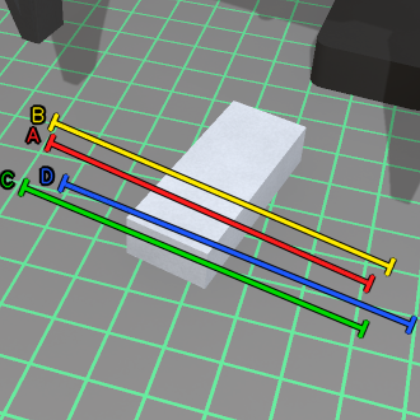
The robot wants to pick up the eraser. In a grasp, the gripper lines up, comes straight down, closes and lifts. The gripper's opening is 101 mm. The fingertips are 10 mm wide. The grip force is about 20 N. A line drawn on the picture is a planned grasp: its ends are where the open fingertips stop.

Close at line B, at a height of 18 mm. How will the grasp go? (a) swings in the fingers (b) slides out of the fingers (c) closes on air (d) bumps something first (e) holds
c
